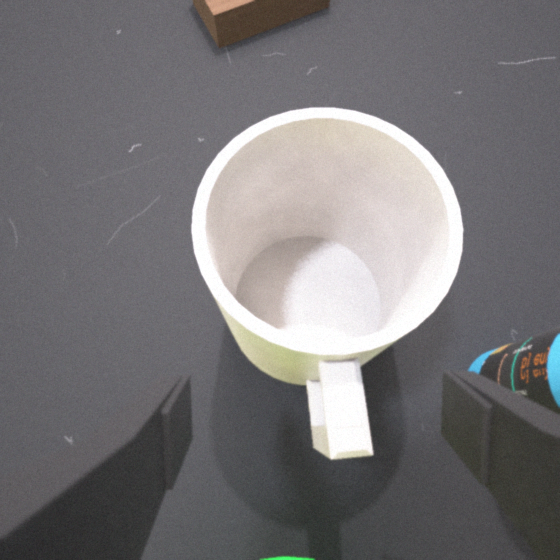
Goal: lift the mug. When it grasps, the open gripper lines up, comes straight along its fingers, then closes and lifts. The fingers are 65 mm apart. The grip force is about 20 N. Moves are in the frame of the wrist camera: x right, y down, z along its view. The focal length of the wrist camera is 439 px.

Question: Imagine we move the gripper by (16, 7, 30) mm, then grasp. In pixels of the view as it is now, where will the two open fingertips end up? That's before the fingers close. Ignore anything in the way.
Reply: (259, 401) and (457, 398)

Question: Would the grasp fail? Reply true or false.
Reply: false
